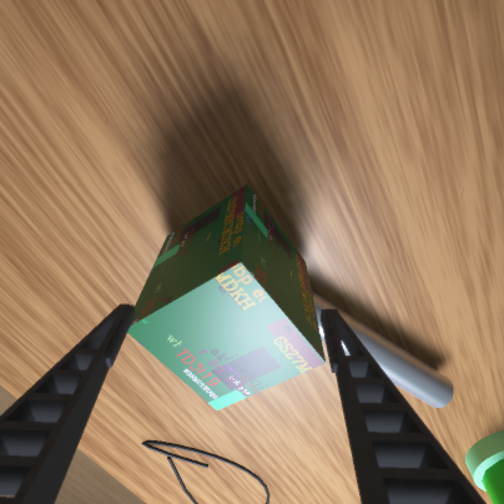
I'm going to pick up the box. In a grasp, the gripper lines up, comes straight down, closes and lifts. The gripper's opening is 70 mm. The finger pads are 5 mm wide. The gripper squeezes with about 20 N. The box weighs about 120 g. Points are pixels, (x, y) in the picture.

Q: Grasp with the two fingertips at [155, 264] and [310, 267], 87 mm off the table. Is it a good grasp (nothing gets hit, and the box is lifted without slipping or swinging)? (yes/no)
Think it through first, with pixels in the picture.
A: Way in: clear.
The fingers overlap it by 5 mm from their tips.
They meet a corner or a slope.
That's too steep for friction to hold.
Answer: no
